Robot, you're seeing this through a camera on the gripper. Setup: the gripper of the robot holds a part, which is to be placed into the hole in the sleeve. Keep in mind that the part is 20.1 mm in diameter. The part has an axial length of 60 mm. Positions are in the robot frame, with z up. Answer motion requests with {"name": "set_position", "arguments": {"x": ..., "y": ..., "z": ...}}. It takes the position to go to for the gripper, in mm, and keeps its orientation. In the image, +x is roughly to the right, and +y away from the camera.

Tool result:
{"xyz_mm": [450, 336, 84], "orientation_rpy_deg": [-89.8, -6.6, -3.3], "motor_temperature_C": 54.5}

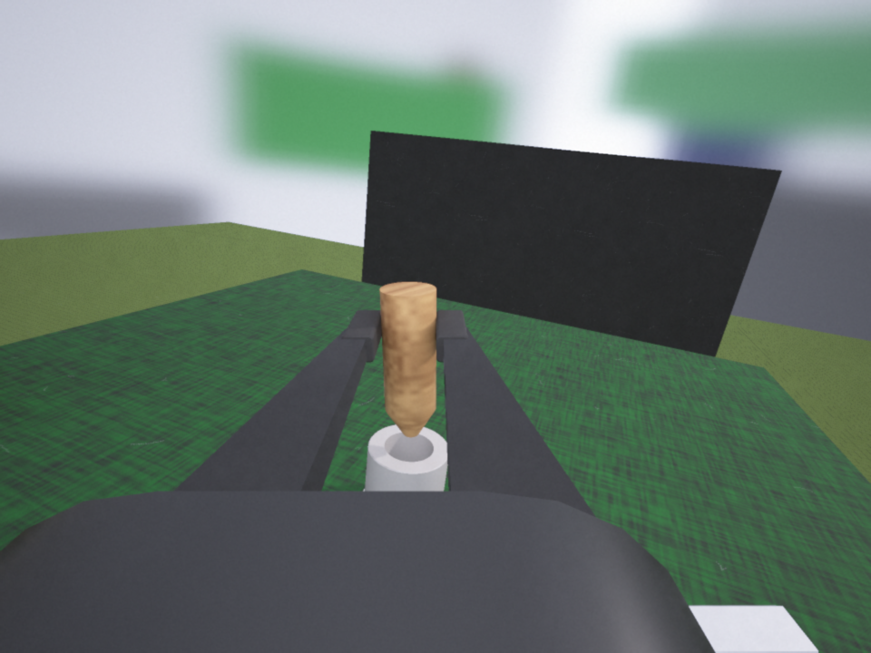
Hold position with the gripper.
{"name": "set_position", "arguments": {"x": 450, "y": 336, "z": 84}}

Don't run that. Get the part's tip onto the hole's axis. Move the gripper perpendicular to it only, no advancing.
{"name": "set_position", "arguments": {"x": 450, "y": 338, "z": 84}}
